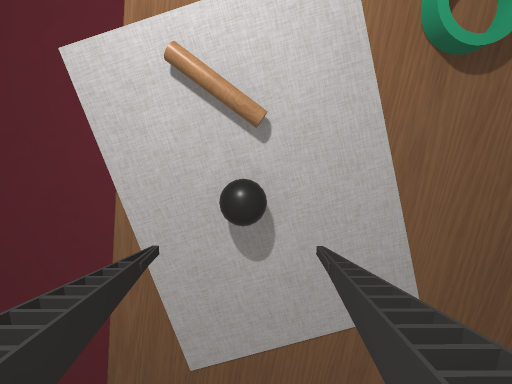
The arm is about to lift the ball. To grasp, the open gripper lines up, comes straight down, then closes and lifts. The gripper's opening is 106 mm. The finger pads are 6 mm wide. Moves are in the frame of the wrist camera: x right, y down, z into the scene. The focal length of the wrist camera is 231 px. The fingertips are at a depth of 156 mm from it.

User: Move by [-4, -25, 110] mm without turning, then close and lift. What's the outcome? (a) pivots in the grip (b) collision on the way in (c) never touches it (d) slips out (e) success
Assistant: e

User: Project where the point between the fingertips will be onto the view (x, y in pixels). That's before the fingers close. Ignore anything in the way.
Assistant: [241, 203]

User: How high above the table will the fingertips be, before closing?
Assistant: 31 mm

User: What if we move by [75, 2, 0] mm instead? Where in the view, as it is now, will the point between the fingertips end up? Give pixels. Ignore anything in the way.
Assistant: [349, 253]
